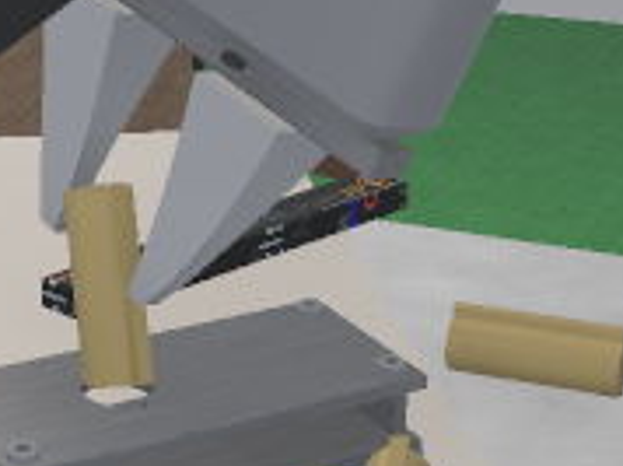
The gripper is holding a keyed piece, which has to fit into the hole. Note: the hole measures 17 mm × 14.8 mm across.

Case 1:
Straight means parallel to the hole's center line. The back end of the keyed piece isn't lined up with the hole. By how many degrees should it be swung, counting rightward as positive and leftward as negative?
+8°

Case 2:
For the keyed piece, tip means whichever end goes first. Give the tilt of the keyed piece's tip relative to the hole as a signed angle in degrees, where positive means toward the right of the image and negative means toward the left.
+8°

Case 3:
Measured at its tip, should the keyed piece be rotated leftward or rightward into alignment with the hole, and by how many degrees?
Leftward, 8°

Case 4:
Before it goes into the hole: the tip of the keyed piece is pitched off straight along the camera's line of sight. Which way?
Toward the lens

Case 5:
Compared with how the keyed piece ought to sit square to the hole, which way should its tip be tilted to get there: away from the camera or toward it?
Away from the camera

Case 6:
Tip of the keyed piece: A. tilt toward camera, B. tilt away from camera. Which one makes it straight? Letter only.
B
